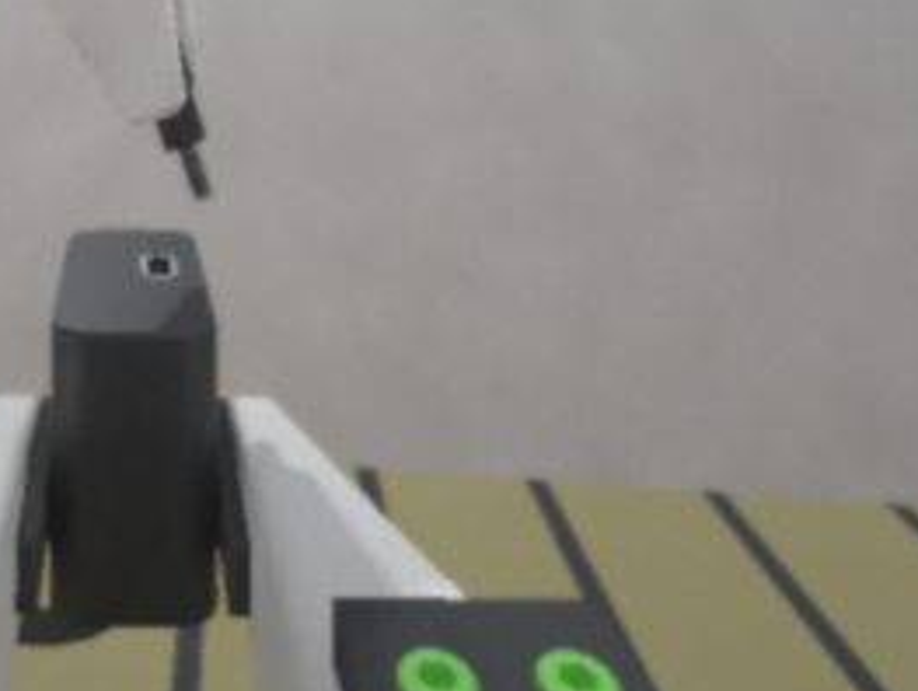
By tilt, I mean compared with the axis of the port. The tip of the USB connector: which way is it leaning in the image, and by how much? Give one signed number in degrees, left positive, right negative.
-19°
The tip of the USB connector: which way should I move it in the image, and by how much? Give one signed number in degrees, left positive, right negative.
19°
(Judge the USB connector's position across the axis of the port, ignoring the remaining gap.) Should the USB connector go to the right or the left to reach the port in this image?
The left
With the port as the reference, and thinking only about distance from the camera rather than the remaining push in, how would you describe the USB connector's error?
Further from the camera than the target
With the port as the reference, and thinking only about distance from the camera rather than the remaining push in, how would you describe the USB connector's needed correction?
Closer to the camera
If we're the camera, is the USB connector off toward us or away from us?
away from us
